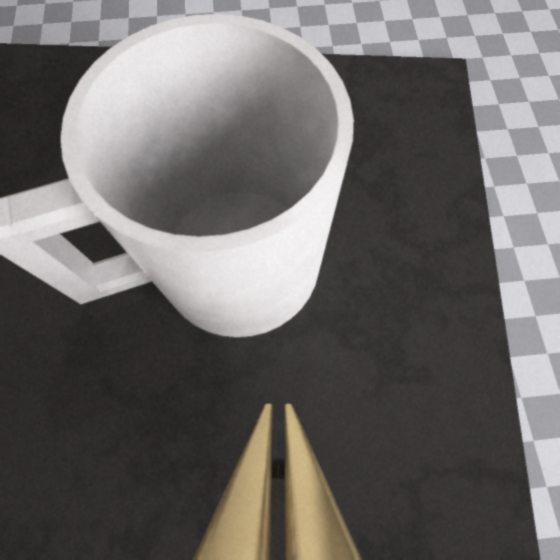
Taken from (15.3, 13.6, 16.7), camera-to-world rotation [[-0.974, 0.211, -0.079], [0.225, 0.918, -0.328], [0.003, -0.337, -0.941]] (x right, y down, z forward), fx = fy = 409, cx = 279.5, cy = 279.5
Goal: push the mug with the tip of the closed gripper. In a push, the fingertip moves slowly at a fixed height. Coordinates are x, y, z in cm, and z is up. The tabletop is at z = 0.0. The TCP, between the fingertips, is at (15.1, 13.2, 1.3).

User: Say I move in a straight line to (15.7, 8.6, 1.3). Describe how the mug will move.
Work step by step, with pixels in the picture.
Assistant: The push goes from (278, 412) to (238, 295).
In the picture, it goes mostly up.
The center of mass is at (213, 222). Projected to the push's height, it's at (222, 251).
The push's line passes through the center of mass.
Pushing up, through the center of mass, slides it with almost no turn.
Answer: It slides along with almost no turn.

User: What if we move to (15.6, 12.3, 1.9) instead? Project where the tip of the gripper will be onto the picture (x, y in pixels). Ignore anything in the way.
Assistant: (260, 387)
